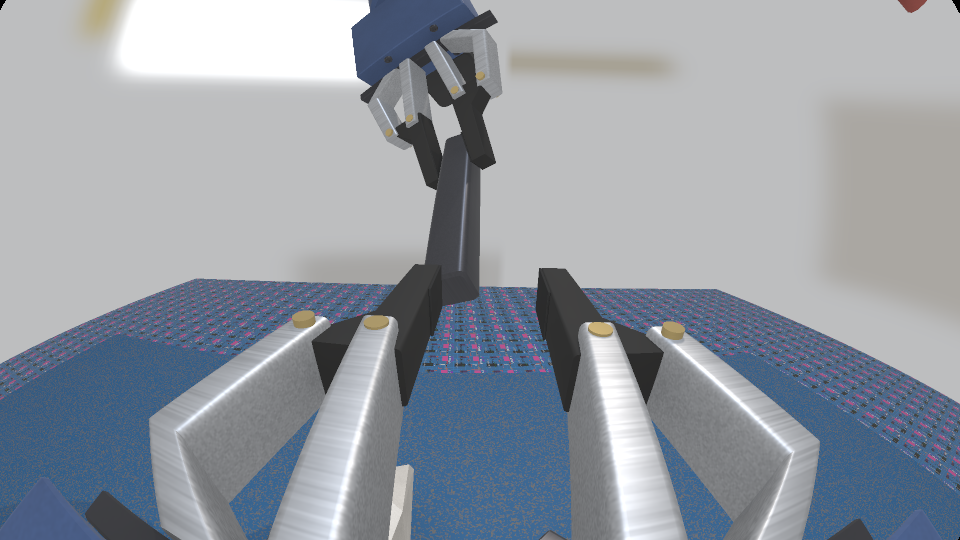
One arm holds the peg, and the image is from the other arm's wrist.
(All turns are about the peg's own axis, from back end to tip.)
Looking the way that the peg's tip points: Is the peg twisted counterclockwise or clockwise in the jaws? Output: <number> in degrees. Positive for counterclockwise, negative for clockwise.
12
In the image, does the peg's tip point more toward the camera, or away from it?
toward
